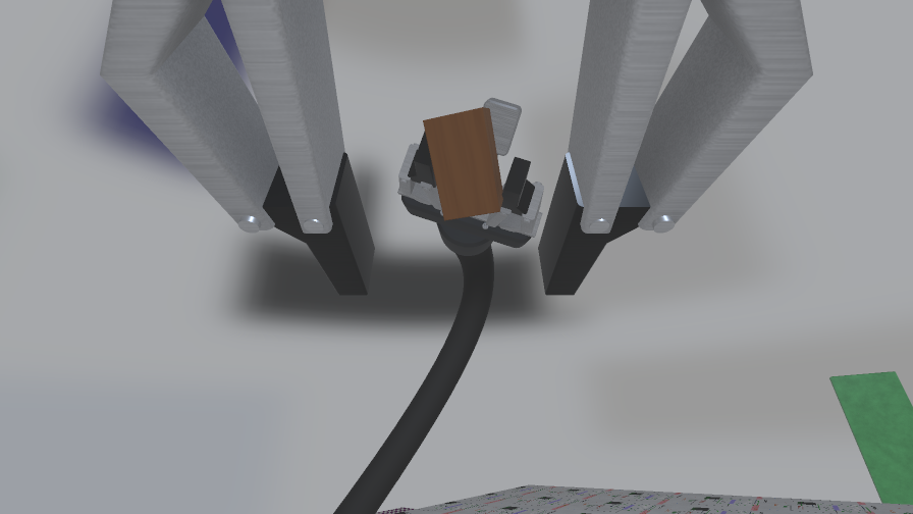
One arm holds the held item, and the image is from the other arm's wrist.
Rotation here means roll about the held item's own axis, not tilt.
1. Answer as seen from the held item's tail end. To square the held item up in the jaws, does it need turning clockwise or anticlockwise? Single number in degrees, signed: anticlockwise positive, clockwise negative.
27.4

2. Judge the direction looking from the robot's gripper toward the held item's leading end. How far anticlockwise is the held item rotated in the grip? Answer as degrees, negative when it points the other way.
-27.4

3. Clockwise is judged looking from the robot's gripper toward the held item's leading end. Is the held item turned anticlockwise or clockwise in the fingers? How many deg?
clockwise, 27.4°

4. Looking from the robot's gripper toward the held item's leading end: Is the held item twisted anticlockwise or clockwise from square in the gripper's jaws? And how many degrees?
clockwise, 27.4°

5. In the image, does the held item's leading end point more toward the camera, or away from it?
toward
